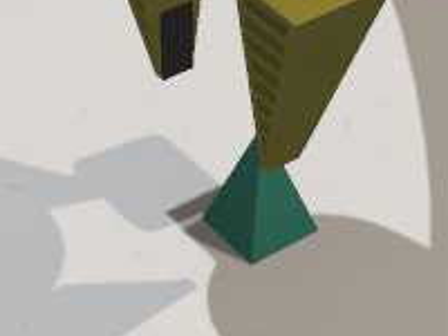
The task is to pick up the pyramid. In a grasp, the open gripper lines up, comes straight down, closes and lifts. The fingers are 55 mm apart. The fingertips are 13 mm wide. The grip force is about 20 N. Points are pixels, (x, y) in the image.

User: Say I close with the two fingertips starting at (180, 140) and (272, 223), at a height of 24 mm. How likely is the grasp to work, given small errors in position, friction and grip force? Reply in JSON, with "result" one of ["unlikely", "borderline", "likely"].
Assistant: {"result": "borderline"}
